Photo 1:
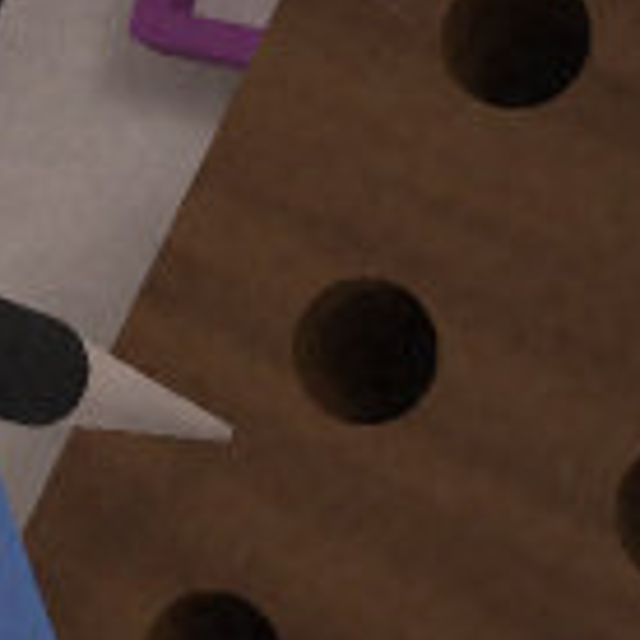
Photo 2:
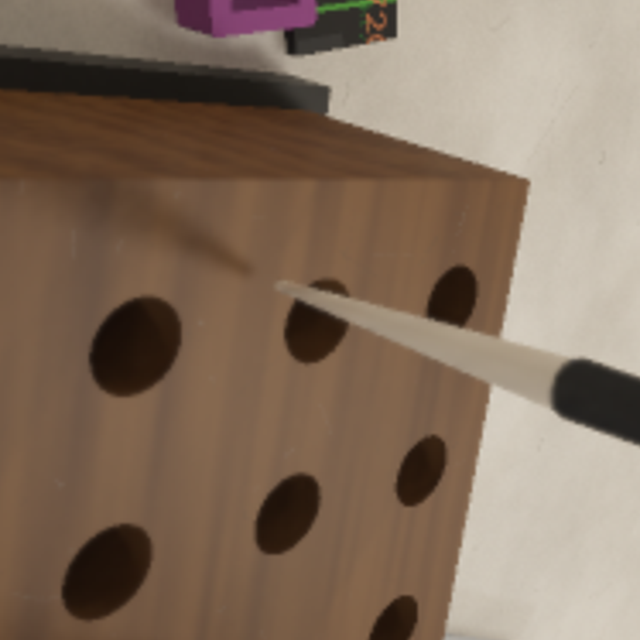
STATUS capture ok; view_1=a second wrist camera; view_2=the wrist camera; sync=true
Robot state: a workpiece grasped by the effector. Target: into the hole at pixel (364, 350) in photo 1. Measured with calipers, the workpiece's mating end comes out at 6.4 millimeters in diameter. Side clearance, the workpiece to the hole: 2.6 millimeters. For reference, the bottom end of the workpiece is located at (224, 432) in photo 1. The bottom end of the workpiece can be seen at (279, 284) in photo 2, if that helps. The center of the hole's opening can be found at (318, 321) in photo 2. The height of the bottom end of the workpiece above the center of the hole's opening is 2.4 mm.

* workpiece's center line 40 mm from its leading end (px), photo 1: (43, 372)
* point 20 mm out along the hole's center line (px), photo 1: (293, 316)
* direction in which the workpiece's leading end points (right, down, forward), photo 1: [0.46, 0.24, 0.86]
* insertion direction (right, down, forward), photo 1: [0.46, 0.24, 0.86]
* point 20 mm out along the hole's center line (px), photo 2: (448, 367)
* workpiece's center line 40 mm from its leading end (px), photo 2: (564, 385)
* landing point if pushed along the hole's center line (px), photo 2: (262, 279)
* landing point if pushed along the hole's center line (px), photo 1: (233, 435)
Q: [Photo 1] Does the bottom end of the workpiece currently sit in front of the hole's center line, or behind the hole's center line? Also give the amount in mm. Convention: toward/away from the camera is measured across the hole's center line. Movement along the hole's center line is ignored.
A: behind, 7.4 mm
